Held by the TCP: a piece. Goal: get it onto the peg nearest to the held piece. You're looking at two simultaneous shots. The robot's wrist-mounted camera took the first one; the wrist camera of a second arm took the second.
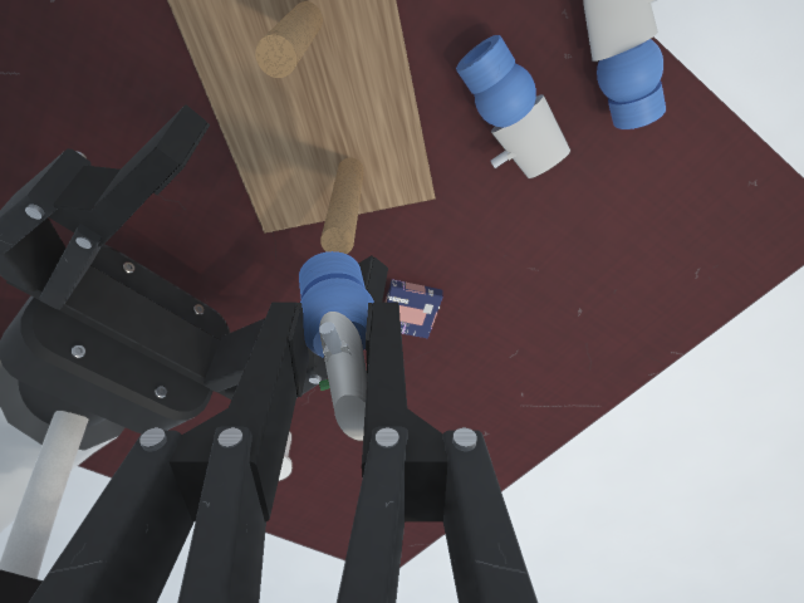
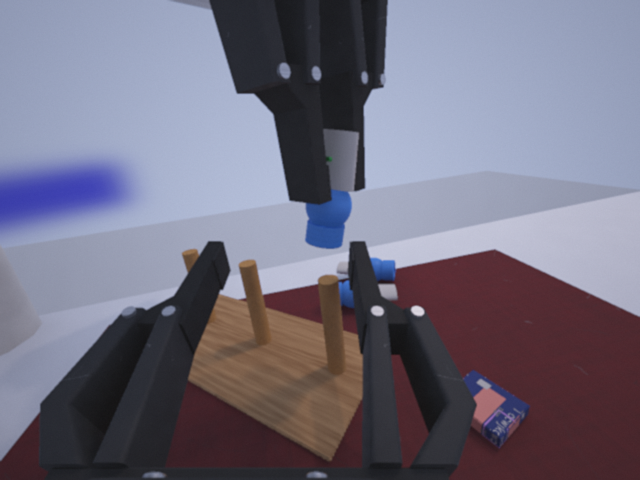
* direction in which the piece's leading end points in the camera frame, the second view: [-0.13, 0.95, 0.29]
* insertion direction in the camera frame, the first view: [0.00, -0.59, 0.81]
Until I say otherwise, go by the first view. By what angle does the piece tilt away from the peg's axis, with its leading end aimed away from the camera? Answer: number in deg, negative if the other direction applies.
-4
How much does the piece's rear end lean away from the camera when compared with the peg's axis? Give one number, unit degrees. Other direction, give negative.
4
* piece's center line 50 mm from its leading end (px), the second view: [337, 141]
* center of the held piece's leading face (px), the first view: [330, 275]
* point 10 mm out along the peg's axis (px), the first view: [334, 257]
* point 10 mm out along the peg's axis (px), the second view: [326, 262]
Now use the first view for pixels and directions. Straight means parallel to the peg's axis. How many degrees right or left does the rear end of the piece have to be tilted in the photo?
13° left.
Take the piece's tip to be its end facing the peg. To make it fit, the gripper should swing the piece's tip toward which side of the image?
Right
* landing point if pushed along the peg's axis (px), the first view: [336, 241]
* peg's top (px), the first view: [337, 242]
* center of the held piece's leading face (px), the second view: [323, 242]
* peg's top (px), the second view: [327, 279]
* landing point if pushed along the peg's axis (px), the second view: [327, 279]
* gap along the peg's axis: 21.6 mm
